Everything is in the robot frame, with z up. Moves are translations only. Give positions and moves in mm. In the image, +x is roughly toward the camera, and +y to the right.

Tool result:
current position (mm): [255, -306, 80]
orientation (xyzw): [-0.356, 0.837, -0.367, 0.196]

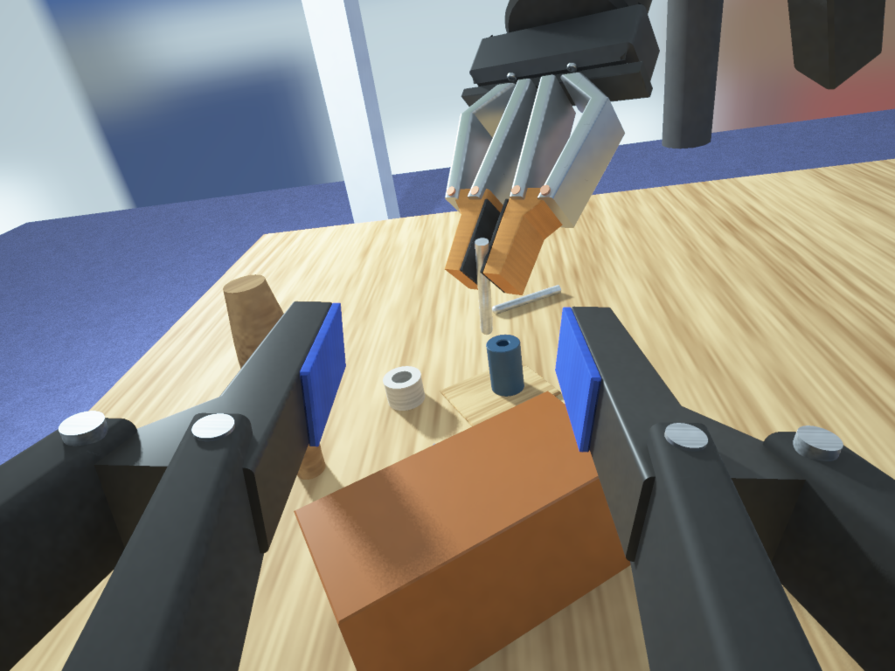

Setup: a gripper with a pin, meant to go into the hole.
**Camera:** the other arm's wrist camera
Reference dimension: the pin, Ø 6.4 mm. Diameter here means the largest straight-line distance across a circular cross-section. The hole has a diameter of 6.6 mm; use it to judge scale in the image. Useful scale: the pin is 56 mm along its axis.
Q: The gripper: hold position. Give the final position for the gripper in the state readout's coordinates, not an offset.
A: [255, -306, 80]

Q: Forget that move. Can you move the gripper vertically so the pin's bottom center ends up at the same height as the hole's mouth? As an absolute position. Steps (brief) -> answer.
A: Now at [255, -306, 80]
Move by [0, 0, -14]
x: 255 + 0 = 255
y: -306 + 0 = -306
z: 80 - 14 = 66
Final answer: [255, -306, 66]
